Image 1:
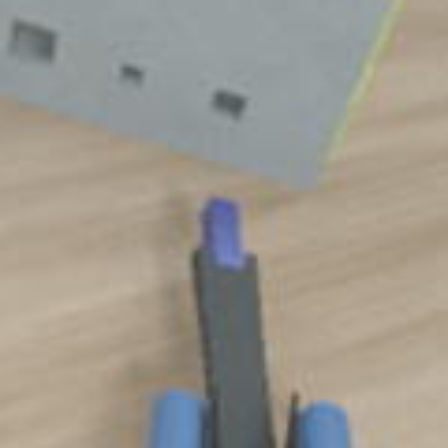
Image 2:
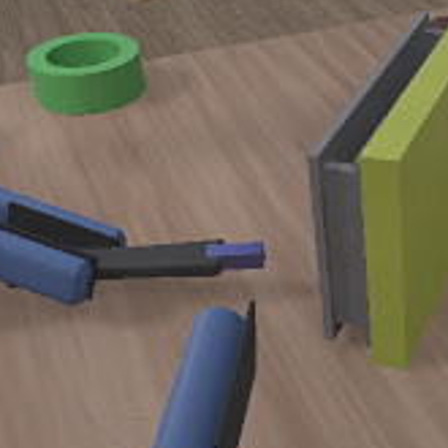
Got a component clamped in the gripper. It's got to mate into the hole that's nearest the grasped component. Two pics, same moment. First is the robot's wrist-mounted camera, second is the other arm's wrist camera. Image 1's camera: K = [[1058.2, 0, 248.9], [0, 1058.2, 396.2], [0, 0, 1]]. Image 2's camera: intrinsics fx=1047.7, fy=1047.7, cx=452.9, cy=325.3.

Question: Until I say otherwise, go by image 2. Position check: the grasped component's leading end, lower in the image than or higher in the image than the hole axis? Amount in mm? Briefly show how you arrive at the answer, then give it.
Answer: Tip at (263, 255), hole at (348, 251)
Gap along the axis ≈ 19.9 mm
Pushed straight in, it lands at (345, 266)
Its miss has a component of 16.0 px toward the bottom of the picture
Scale that way ≈ 4.46 px/mm
Offset = 16.0 / 4.46 = 3.6 mm
Answer: 3.6 mm lower
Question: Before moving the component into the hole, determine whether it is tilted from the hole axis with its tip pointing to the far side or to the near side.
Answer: Far side
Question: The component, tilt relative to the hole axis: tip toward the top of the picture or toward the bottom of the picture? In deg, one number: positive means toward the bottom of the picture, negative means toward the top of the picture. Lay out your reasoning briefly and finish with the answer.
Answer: Tip at (263, 255)
30 mm back along its center line: (133, 262)
If it were straight, that would be at (144, 237)
The difference has a component of 25.2 px toward the bottom of the picture
At about 4.32 px/mm, that's 25.2 / 4.32 = 5.8 mm
Its tail end leans asin(5.8 / 30) = 11° that way, so its tip points toward the top of the picture
Answer: -11
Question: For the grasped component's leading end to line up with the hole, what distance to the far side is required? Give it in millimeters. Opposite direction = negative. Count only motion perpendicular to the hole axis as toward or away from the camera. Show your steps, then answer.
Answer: Image 2: tip at (263, 255), hole at (348, 251)
Image 1: tip at (218, 207), hole at (227, 106)
Let g be the gap along the axis, d the offset away from image 2's camera, and s the offset downward in image 2
s ≈ 3.6 mm
In image 2 it looks 19.0 mm out along the axis: 0.95 g - 0.31 d = 19.0
In image 1 it looks 2.3 mm across the axis (right is positive): -0.85 d + 0.53 s = 2.3
Solving: g = 19.8 mm, d = -0.5 mm
Answer: 0.5
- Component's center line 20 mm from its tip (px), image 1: (229, 317)
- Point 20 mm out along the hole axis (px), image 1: (206, 190)
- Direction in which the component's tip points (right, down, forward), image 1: [-0.10, -0.85, 0.51]
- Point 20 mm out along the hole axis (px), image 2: (265, 239)
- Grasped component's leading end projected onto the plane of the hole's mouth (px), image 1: (237, 124)
